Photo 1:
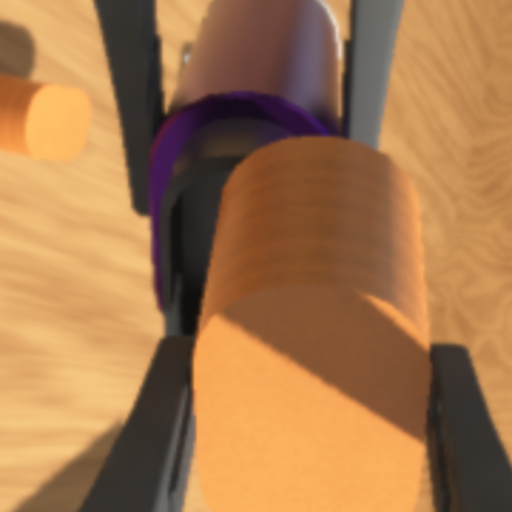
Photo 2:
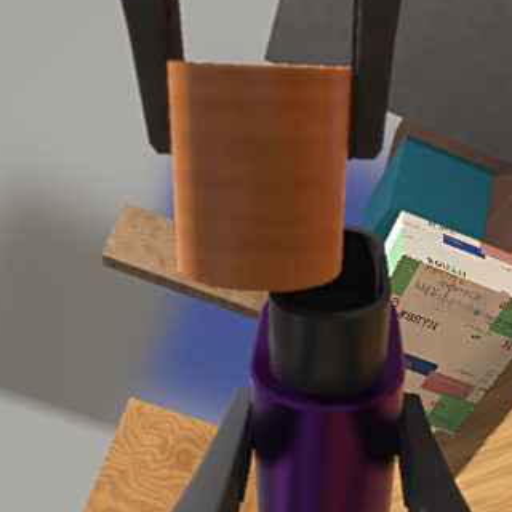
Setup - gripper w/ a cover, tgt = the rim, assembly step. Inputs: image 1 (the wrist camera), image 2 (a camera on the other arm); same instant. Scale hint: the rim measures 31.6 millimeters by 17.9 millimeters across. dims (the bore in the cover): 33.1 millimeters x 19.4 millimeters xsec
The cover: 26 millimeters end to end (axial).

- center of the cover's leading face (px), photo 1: (318, 269)
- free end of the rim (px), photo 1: (237, 280)
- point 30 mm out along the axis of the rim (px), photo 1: (213, 422)
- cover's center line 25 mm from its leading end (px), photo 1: (310, 425)
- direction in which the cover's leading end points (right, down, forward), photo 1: [0.03, -0.58, 0.82]
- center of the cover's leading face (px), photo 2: (265, 252)
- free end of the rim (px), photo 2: (330, 265)
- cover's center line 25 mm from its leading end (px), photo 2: (266, 70)
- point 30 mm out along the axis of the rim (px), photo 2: (336, 59)
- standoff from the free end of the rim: 3.5 mm
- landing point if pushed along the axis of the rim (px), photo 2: (266, 274)
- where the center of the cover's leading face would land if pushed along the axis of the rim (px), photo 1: (318, 256)
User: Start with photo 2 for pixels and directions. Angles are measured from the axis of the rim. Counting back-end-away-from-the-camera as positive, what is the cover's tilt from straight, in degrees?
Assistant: 11 degrees
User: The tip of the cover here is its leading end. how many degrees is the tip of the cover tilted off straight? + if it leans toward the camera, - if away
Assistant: +11°
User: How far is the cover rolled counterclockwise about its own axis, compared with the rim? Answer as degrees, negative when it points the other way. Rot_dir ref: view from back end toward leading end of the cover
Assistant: 0
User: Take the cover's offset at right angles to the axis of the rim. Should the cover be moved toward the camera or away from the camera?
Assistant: away from the camera
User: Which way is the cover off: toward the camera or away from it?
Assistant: Toward the camera, 2.8 mm.
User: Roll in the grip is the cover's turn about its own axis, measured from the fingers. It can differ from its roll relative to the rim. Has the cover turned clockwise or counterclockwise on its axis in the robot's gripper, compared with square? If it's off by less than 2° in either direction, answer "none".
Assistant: none
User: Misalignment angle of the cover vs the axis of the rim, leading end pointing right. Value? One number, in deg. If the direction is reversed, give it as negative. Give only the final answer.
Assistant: -2
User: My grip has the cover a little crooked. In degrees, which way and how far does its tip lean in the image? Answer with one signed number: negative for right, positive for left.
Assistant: 2°
